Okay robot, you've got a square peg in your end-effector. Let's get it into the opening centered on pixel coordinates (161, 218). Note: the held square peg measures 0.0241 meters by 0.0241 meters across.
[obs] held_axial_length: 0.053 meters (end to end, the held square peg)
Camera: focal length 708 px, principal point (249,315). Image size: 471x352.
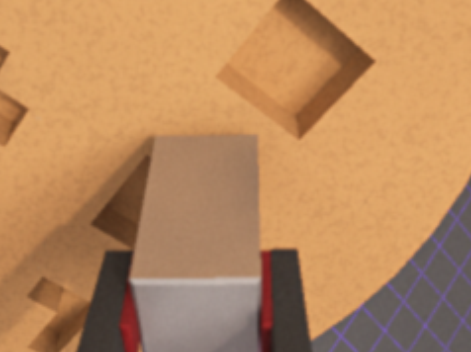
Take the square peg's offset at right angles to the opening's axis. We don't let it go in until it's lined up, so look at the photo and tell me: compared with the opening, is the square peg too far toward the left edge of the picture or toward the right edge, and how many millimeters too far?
Toward the right edge, 11.0 mm
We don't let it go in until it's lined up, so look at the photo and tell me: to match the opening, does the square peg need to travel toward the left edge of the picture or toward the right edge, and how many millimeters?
Toward the left edge, 11.0 mm
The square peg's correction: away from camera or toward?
Away from the camera.
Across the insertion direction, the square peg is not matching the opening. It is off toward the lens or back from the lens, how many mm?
Toward the lens, 16.5 mm.
